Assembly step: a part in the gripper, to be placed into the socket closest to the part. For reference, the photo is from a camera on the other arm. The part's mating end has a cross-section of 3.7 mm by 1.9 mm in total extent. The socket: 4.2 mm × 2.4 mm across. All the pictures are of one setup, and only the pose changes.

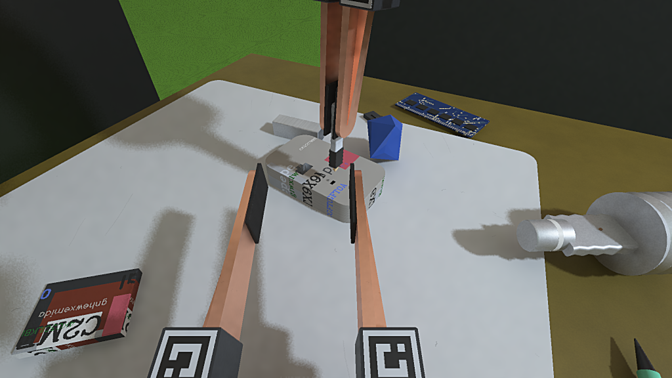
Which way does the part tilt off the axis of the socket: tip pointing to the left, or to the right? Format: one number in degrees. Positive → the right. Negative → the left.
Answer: -1

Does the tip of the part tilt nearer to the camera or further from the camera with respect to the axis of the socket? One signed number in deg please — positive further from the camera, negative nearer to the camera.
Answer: -1

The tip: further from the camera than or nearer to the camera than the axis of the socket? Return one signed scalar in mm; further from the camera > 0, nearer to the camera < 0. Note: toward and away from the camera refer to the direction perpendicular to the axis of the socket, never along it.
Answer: 0

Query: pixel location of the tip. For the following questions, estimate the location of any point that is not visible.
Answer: [335, 170]

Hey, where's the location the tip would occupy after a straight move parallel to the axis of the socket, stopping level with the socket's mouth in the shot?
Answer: [335, 182]

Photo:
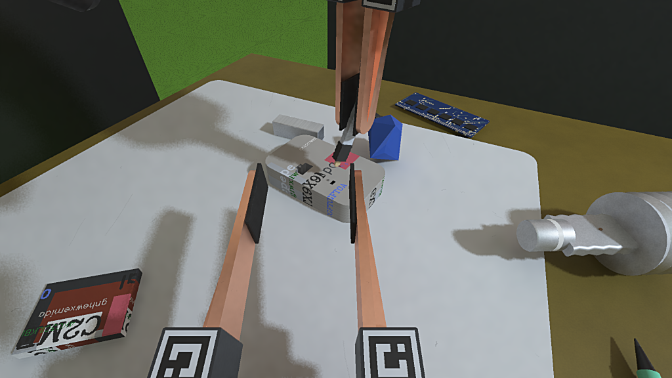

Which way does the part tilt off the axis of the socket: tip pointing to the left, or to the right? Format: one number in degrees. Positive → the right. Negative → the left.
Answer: -19

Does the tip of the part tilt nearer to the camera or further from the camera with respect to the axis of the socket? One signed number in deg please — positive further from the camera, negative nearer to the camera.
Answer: -10

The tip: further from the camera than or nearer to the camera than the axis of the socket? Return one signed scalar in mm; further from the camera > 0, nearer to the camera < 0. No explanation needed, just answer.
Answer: 3

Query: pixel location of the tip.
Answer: [335, 166]

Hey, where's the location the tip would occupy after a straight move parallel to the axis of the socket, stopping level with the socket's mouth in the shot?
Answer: [335, 179]

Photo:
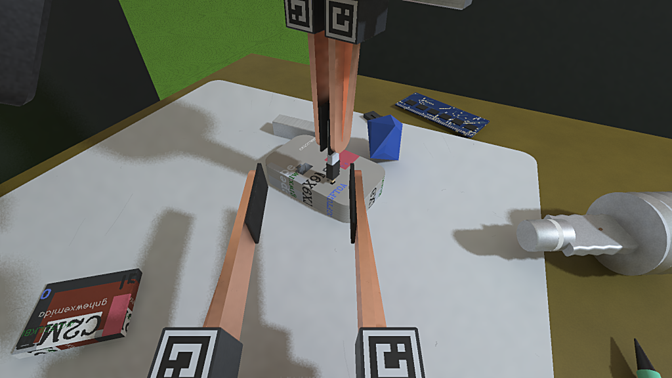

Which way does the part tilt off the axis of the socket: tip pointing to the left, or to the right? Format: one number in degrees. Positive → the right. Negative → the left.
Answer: 0

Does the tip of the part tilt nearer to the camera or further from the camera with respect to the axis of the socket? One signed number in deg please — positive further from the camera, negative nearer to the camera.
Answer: 0

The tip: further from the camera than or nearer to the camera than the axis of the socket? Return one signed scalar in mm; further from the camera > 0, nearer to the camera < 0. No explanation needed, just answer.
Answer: 0

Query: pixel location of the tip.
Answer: [332, 181]

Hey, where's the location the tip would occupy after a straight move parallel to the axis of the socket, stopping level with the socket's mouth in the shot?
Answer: [332, 182]
